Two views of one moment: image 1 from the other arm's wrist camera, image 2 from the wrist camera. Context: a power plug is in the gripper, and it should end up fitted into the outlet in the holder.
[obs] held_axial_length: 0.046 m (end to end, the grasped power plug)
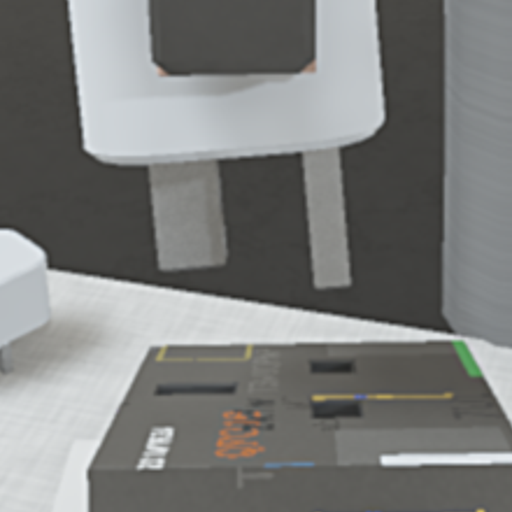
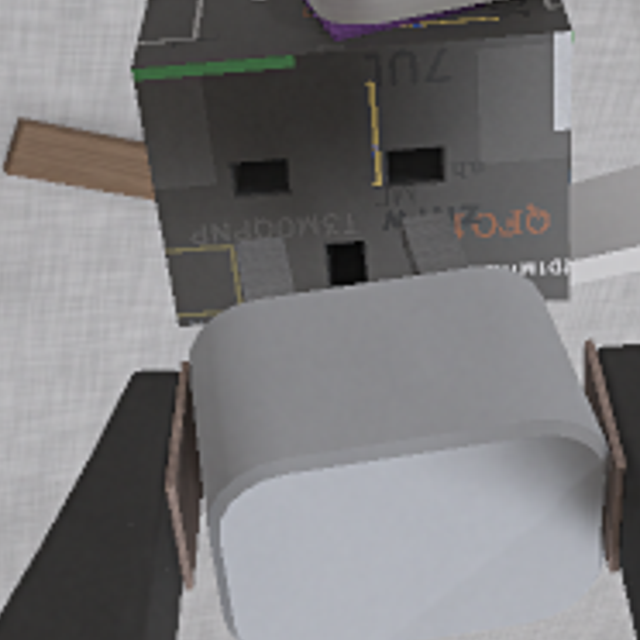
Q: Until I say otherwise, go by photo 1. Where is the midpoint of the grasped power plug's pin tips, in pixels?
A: [254, 260]
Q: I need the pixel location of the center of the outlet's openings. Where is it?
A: [257, 387]
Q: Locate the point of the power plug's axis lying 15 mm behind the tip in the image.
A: [243, 141]
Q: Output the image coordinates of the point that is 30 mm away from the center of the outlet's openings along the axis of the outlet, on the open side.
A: [252, 143]
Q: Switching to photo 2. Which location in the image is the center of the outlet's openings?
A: [343, 227]
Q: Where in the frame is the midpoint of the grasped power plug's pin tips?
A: [346, 291]
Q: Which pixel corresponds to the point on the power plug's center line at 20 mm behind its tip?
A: [372, 392]
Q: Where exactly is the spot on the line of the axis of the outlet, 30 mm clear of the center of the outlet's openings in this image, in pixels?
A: [346, 358]
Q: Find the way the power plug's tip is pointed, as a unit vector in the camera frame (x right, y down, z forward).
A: [-0.12, -0.60, 0.79]
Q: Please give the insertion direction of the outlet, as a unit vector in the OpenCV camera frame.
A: [0.04, -0.57, 0.82]
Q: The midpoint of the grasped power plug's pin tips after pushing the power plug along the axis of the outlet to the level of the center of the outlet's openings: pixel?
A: [344, 227]
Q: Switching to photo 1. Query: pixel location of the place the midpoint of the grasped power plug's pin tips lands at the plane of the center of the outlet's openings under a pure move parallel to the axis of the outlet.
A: [257, 388]
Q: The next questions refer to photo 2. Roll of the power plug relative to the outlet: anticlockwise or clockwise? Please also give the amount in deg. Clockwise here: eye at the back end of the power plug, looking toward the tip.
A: 1° clockwise
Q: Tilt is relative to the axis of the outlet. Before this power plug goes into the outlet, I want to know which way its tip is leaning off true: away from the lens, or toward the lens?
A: Toward the lens
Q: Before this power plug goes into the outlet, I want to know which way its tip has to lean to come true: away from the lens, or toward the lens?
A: Away from the lens
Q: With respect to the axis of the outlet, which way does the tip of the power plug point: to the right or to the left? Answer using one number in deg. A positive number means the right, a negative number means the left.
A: -9
